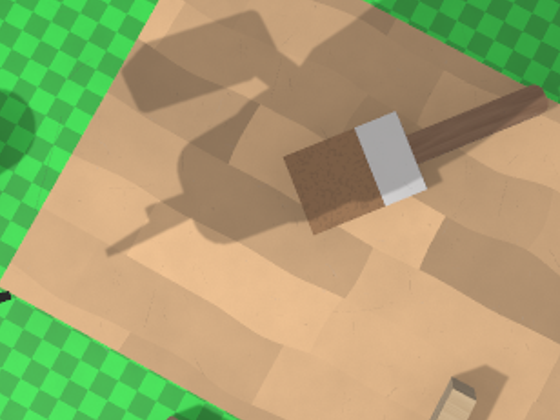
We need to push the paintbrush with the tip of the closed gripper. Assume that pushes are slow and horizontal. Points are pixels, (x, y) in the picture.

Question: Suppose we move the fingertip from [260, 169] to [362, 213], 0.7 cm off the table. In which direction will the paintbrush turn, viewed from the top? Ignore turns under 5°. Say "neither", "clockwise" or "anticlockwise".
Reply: anticlockwise
